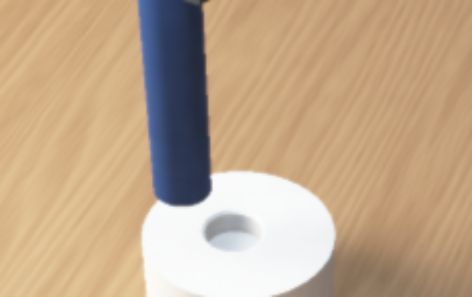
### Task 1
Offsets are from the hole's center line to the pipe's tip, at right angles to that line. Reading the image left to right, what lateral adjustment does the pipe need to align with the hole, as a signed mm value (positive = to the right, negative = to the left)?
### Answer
+18 mm
